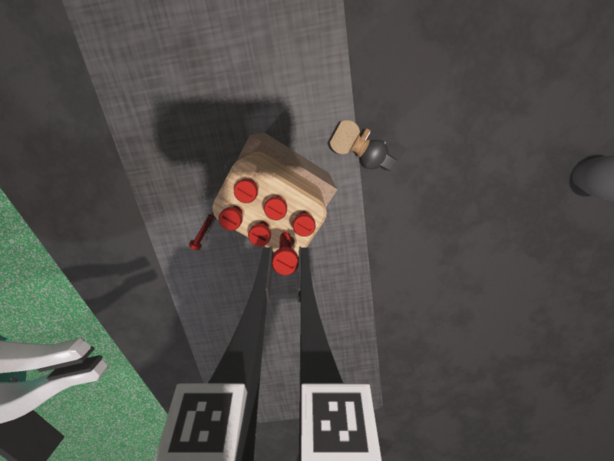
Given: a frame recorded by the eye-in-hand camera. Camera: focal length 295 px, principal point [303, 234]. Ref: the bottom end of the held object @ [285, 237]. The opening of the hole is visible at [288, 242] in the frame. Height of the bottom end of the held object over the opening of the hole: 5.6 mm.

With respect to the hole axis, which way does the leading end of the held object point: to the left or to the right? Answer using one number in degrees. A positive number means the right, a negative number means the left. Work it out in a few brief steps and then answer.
Leading end at [285, 237]
30 mm back along its center line: [285, 257]
If it were straight, that would be at [281, 261]
The difference has a component of 3.5 px to the right
At about 2.3 px/mm, that's 3.5 / 2.3 = 1.5 mm
Its tail end leans asin(1.5 / 30) = 3° that way, so its leading end points to the left
Answer: -3
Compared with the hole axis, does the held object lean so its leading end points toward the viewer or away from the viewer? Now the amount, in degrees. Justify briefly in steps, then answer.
If it were straight, the held object would be seen about 21° from end-on
It's seen about 17° from end-on
Its tail end leans 21 - 17 = 4° toward the viewer, so its leading end points away from the viewer
Answer: 4° away
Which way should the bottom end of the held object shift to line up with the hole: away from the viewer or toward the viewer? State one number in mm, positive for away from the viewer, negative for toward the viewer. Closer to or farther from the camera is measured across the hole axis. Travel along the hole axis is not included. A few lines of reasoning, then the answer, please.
Leading end at [285, 237], hole at [288, 242]
Gap along the axis ≈ 5.6 mm
Pushed straight in, it lands at [286, 233]
Its miss has a component of 8.4 px toward the viewer
Scale that way ≈ 1.69 px/mm
Offset = 8.4 / 1.69 = 5.0 mm
Answer: 5.0
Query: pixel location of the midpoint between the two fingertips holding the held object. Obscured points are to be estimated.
[286, 252]
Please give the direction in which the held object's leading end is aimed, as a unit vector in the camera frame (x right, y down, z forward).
[-0.06, -0.29, 0.96]
